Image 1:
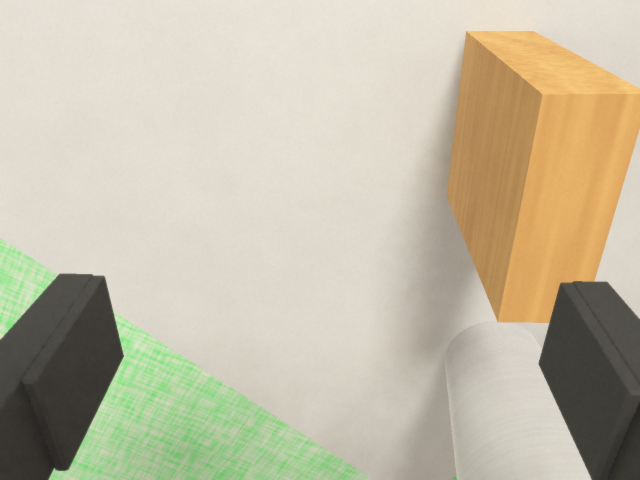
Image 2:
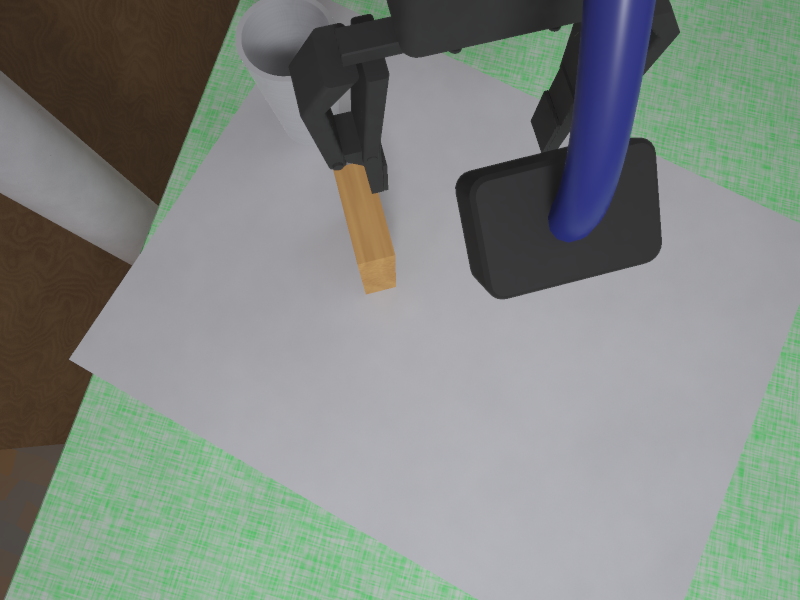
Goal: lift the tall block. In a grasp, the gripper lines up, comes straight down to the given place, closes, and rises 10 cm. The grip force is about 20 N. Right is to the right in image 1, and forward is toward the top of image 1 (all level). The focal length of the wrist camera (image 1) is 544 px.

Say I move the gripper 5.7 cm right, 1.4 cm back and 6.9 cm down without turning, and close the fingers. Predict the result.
It's held firmly, and lifts cleanly.

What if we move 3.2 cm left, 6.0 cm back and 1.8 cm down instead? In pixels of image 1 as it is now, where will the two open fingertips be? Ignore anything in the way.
[64, 446] and [360, 452]

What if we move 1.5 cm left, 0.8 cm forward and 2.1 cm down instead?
[74, 225] and [451, 230]
